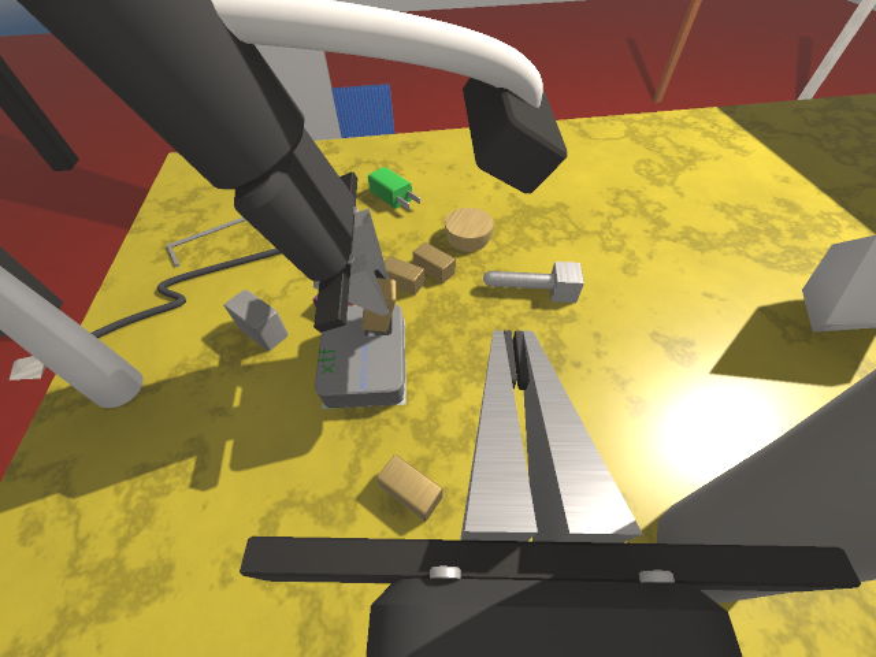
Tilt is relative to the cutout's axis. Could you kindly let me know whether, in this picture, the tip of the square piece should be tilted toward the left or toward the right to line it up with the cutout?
The tip should be tilted toward the right.
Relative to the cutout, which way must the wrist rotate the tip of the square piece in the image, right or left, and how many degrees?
Right, 16 degrees
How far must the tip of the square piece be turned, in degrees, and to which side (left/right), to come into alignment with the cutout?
16 degrees, right
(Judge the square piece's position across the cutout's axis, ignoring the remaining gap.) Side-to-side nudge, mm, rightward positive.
1.6 mm
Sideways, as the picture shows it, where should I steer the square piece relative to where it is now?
Further right
